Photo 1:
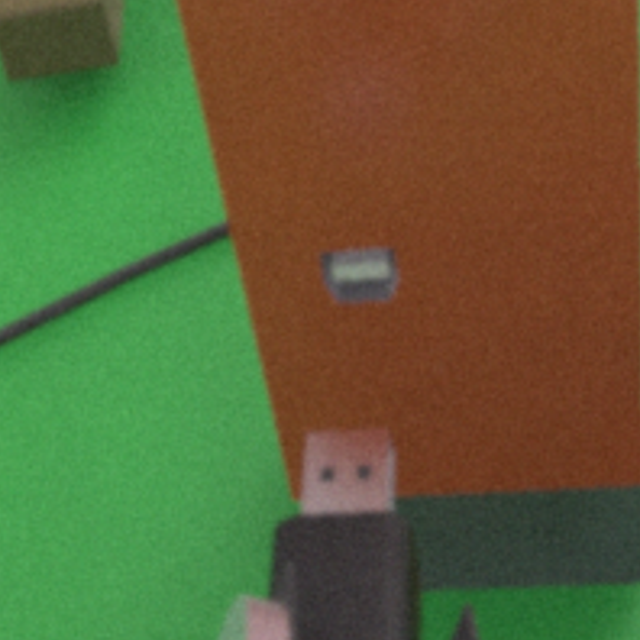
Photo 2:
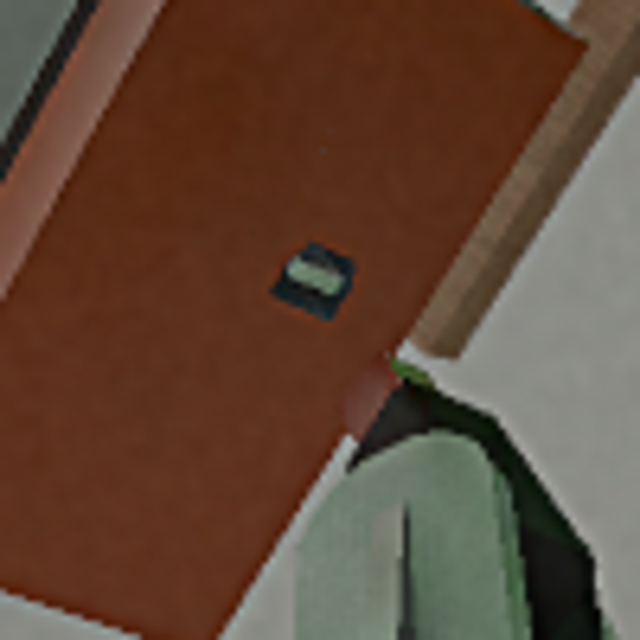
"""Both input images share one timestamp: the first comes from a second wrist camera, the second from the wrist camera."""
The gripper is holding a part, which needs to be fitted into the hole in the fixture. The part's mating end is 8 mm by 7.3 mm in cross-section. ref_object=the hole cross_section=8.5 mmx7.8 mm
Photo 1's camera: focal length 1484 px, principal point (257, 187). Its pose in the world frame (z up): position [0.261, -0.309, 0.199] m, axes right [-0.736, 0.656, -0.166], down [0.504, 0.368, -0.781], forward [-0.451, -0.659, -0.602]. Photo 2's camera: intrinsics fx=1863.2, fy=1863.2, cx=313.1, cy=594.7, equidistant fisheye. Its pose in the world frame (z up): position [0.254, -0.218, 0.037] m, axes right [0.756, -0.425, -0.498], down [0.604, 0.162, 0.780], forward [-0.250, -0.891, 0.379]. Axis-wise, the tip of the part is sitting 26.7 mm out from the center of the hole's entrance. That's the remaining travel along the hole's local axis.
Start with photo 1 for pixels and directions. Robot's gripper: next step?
It's lined up and straight, so slide it straight in.
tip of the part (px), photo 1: (352, 454)
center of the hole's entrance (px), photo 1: (360, 276)
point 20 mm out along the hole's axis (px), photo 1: (354, 405)
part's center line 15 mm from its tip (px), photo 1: (347, 578)
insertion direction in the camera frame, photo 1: [0.08, -0.62, 0.78]
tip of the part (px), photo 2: (385, 390)
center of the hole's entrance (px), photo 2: (316, 280)
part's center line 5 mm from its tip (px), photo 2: (399, 413)
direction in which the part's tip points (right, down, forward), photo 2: [-0.26, -0.55, 0.79]
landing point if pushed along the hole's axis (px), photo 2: (316, 280)
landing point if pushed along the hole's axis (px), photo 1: (360, 275)
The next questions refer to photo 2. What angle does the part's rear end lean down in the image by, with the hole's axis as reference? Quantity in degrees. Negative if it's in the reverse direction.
0
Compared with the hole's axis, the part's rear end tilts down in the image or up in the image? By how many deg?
0 degrees
